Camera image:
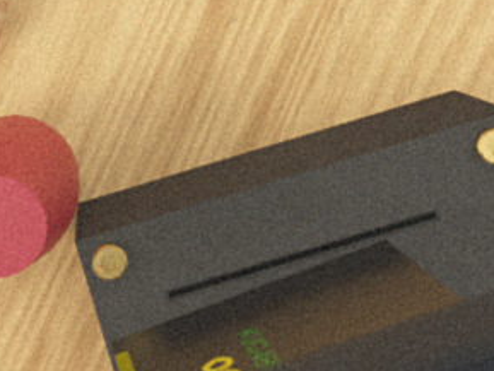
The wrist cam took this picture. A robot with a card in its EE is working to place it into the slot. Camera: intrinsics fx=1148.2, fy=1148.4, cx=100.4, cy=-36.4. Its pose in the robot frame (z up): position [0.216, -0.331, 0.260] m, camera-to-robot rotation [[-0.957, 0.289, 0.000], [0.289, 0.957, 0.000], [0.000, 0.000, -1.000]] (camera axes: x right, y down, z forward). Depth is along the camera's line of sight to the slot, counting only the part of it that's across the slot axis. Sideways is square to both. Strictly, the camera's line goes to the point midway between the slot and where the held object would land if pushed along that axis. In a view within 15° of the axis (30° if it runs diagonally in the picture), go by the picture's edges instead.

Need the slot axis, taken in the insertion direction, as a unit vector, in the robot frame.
[0.00, 0.00, -1.00]
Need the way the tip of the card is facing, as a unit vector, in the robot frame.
[0.08, -0.06, -0.99]
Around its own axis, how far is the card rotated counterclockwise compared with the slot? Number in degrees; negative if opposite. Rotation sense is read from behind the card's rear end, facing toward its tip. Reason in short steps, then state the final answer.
Across its tip, its midline runs from (118, 341) to (379, 243)
Matched to the slot, that would run from (117, 336) to (380, 248)
So it's rolled about 2° counterclockwise
Final answer: +2
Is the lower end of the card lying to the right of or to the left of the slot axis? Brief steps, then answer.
Tip at (250, 291), slot at (302, 255)
Gap along the axis ≈ 13.2 mm
Pushed straight in, it lands at (241, 272)
Its miss has a component of 61.7 px left
Scale that way ≈ 5.13 px/mm
Offset = 61.7 / 5.13 = 12.0 mm
Final answer: left
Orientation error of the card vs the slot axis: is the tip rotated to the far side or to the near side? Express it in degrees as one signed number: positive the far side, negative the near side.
-4
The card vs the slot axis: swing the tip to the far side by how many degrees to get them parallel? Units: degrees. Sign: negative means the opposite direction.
+4
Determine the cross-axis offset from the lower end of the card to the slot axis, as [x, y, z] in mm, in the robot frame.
[-12.4, 0.3, 0.0]
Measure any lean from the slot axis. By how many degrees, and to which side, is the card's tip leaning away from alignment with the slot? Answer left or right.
4 degrees, left
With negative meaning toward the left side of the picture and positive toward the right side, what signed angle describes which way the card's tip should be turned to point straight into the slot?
+4°
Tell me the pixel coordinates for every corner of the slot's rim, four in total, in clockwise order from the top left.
(172, 291), (431, 213), (433, 220), (174, 298)
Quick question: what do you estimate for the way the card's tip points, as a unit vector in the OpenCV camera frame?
[-0.10, -0.03, 0.99]
